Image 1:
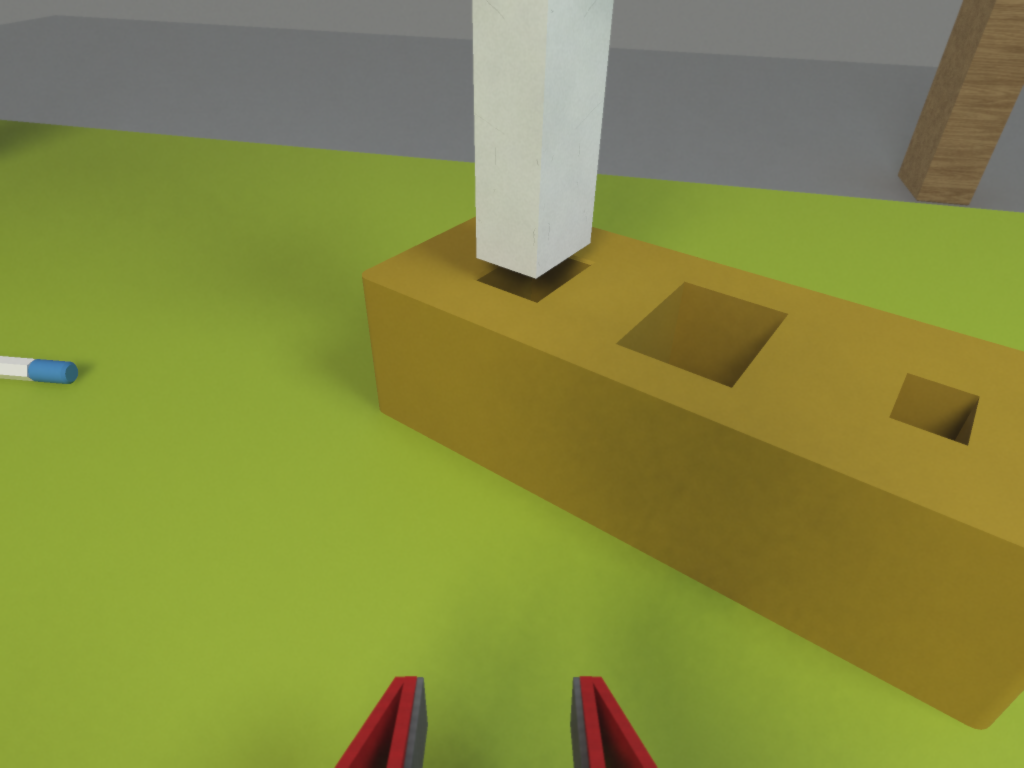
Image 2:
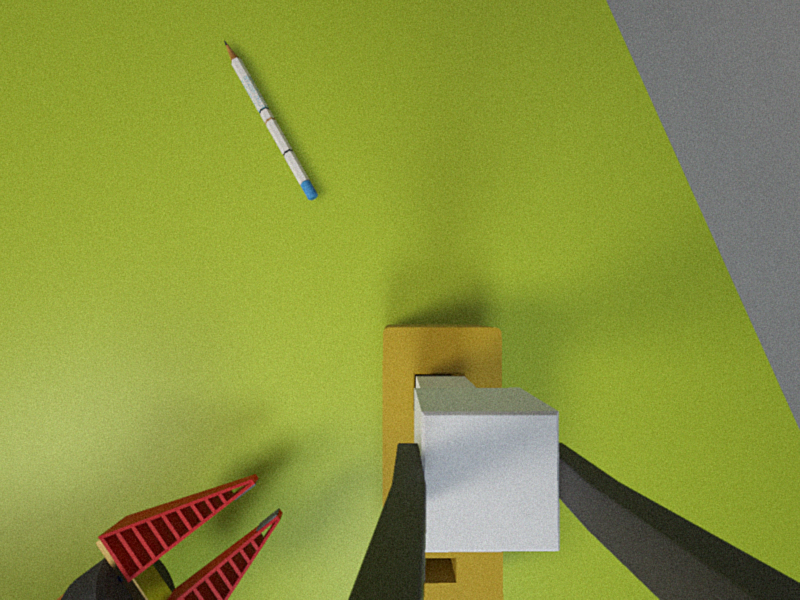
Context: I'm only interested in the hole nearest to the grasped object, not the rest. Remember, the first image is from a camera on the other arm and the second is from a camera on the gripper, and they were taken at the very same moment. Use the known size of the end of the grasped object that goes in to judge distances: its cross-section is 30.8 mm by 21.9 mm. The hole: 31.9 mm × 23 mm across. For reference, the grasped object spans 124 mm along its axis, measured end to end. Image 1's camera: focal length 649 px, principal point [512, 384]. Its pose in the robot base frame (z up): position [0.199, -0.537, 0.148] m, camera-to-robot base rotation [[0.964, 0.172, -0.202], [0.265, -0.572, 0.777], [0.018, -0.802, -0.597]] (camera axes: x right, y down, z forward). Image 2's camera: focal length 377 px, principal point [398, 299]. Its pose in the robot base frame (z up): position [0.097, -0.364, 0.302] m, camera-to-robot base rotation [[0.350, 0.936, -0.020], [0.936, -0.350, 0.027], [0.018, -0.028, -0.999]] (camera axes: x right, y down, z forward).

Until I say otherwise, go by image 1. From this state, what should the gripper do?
It's lined up and straight, so guide it straight in.
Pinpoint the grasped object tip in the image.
[534, 250]
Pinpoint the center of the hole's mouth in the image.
[534, 270]
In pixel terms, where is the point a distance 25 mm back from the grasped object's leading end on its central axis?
[538, 170]
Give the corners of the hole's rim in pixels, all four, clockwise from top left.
[475, 278], [533, 243], [591, 262], [536, 300]
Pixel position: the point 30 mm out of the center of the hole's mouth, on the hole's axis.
[538, 176]
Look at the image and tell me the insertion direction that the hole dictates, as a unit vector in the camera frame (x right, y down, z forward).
[-0.02, 0.80, 0.60]
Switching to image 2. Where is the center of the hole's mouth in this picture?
[439, 391]
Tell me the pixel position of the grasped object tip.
[440, 393]
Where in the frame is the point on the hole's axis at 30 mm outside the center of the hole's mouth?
[445, 402]
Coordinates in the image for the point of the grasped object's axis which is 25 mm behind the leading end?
[445, 403]
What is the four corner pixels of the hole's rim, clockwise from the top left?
[414, 374], [463, 374], [463, 409], [414, 409]
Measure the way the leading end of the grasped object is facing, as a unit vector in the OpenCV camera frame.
[-0.02, 0.03, 1.00]
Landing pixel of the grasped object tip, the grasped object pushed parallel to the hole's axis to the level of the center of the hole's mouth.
[439, 391]
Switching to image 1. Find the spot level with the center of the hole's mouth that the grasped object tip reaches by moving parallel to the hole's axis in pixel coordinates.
[533, 270]
